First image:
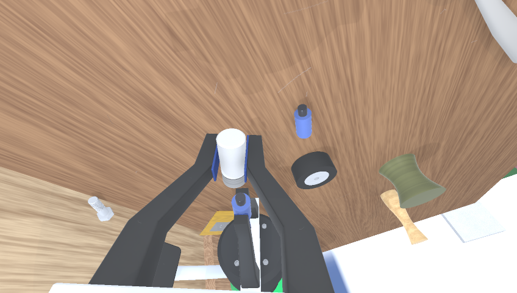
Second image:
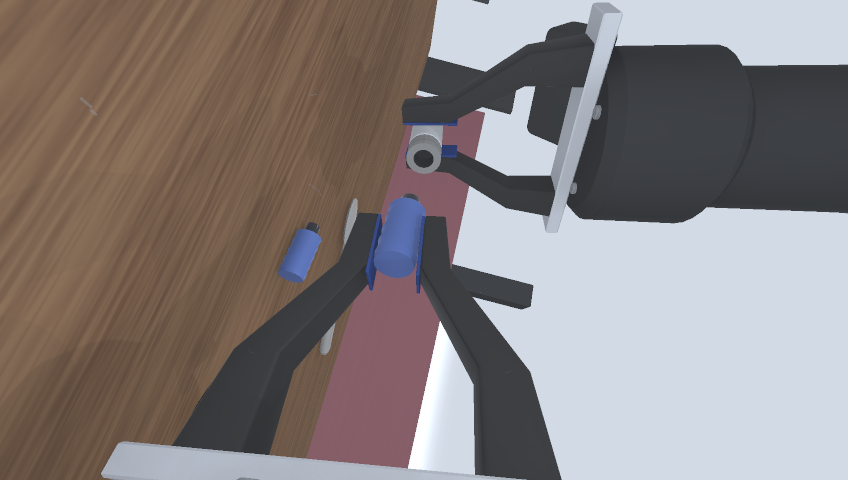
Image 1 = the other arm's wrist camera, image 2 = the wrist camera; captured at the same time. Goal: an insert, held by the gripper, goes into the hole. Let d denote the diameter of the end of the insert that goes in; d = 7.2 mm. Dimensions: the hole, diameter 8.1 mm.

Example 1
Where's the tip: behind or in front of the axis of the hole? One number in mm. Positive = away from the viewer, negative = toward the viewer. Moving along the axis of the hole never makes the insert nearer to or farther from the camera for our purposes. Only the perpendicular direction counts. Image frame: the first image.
3

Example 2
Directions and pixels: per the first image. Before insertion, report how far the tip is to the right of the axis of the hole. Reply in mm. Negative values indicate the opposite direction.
2

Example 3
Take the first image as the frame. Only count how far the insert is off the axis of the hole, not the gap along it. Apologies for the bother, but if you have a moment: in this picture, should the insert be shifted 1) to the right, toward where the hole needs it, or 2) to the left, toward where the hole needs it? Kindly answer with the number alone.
2

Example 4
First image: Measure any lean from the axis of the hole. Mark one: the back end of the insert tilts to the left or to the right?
right

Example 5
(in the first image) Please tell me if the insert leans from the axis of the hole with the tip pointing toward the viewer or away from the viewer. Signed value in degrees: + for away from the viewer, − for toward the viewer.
-3

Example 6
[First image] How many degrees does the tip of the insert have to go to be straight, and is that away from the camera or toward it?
3°, away from the camera
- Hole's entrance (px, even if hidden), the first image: (234, 177)
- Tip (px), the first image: (240, 196)
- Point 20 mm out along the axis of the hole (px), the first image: (236, 196)
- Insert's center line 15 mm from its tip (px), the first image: (241, 206)
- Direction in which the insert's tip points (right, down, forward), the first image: [-0.02, -0.66, -0.75]
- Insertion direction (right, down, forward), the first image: [0.01, -0.71, -0.71]
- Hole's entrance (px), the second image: (423, 159)
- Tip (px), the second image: (410, 200)
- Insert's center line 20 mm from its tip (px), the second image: (400, 239)
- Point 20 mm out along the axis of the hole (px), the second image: (419, 187)
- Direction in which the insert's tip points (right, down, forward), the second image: [0.15, -0.70, 0.70]
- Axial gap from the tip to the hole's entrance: 26 mm
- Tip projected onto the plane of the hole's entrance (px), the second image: (416, 163)
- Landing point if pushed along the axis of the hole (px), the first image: (238, 173)

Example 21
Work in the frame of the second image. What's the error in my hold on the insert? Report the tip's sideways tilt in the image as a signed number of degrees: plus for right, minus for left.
3°

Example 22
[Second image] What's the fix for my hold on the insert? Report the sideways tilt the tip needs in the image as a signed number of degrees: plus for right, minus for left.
-3°
